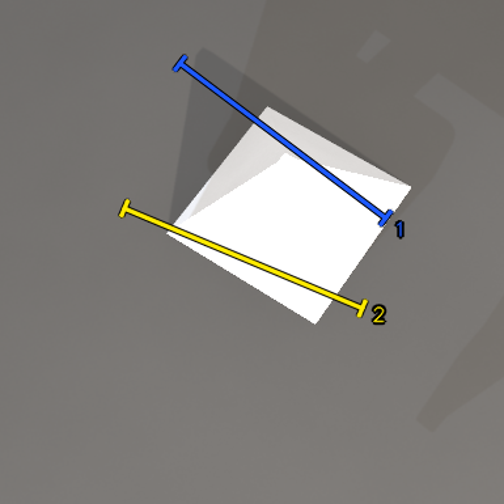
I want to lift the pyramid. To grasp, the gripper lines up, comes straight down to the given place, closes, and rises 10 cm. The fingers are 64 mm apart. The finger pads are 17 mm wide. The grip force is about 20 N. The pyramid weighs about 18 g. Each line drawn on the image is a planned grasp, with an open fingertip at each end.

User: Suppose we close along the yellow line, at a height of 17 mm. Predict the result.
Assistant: The fingers miss it, and close on air.
